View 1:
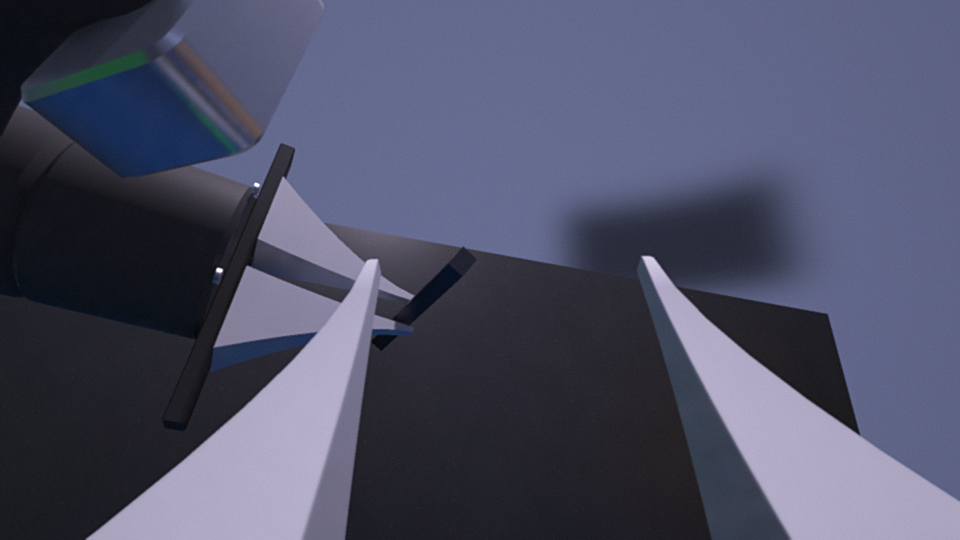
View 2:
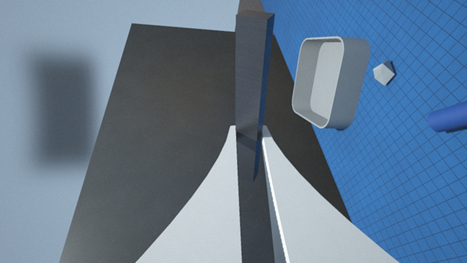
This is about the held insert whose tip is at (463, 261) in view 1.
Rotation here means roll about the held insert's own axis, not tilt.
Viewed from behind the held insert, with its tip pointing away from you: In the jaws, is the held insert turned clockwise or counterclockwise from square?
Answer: Counterclockwise

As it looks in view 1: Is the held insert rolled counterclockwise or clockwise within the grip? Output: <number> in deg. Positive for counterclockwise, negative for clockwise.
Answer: -28.1
